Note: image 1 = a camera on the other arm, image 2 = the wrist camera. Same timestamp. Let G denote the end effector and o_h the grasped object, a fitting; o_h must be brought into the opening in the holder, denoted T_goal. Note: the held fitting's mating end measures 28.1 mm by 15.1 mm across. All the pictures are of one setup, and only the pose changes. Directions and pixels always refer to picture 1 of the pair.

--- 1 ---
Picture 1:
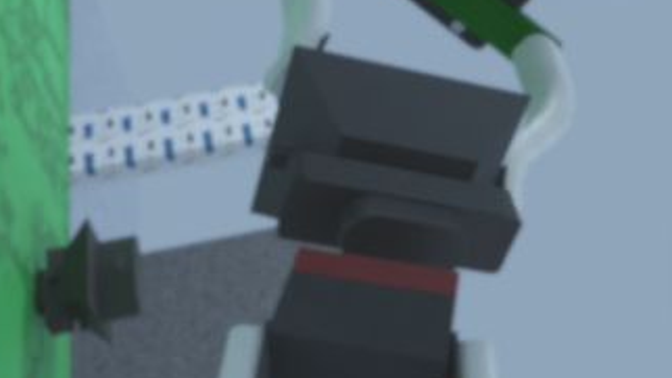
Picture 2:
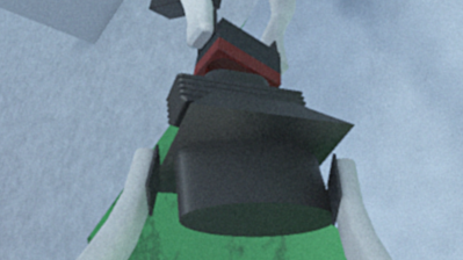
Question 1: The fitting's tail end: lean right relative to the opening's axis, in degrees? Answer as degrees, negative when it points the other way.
-15

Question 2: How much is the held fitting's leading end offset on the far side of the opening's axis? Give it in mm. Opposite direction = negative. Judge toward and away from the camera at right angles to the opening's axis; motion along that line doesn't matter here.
-5.1

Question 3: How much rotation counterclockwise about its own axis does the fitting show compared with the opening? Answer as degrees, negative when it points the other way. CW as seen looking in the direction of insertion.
14
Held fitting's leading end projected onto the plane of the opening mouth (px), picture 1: [397, 279]
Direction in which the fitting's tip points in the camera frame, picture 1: [0.07, 0.56, -0.82]

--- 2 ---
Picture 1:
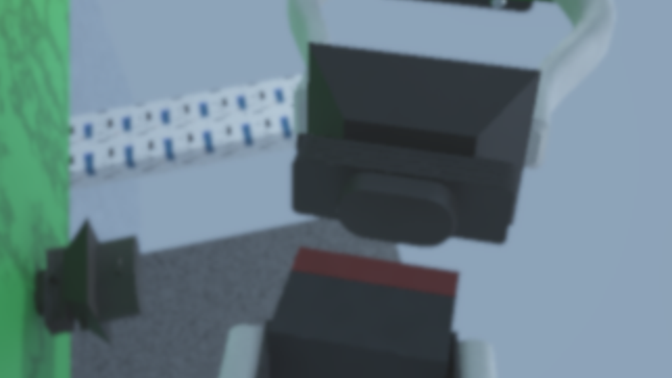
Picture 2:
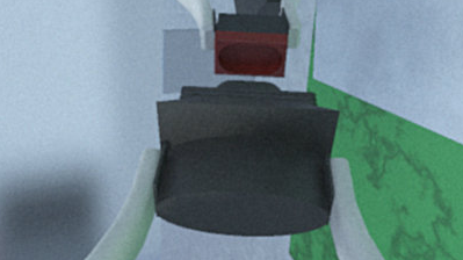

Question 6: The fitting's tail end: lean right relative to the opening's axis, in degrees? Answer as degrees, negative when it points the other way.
0

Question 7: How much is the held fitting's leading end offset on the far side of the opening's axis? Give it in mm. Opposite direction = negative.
0.0

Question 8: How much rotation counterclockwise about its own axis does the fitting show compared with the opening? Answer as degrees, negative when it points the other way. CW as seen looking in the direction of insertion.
0
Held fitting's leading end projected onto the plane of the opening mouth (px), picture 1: [376, 292]
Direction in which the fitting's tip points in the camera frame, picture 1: [-0.20, 0.56, -0.81]

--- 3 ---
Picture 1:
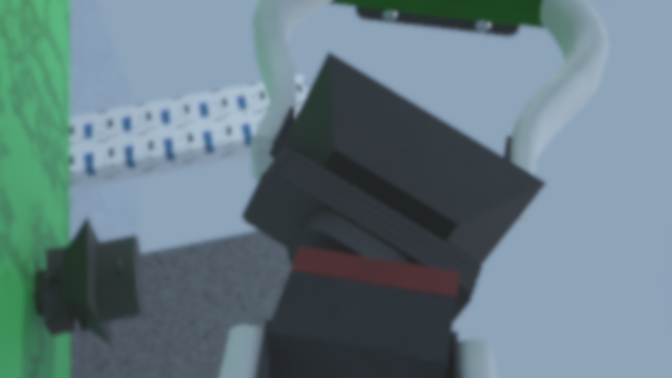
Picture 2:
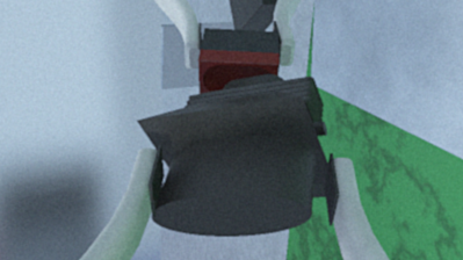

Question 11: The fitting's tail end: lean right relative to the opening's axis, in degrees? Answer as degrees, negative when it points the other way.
8

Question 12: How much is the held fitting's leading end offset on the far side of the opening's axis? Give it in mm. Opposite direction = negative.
1.8

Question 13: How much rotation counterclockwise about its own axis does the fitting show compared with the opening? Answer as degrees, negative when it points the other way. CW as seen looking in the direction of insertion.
22
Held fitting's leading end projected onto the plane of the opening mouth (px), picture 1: [339, 288]
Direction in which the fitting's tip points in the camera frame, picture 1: [-0.33, 0.49, -0.81]
